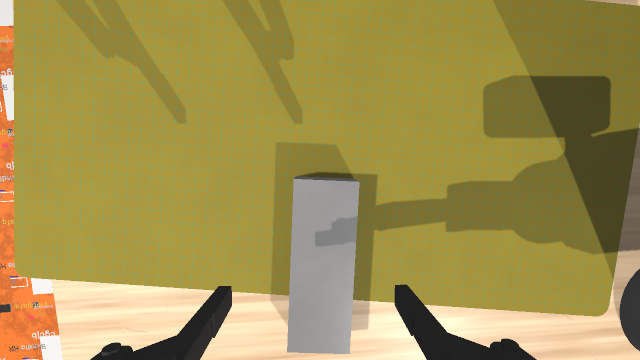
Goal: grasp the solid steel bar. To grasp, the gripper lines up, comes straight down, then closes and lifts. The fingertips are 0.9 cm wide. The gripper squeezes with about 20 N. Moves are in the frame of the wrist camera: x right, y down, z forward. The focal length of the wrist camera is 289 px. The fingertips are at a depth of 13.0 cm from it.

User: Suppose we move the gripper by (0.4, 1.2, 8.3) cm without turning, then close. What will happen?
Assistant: It's held firmly, and lifts cleanly.

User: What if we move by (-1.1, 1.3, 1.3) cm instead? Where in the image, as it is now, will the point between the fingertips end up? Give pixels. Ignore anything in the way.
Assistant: (293, 310)

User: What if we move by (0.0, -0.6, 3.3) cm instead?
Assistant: (314, 260)

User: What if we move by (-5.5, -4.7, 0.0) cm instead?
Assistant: (190, 190)

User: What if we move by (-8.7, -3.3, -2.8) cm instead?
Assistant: (65, 232)

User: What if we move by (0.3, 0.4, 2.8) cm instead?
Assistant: (319, 281)

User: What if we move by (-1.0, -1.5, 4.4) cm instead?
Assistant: (298, 240)

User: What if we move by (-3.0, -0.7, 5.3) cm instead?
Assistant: (268, 251)

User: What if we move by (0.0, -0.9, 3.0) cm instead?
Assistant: (314, 256)
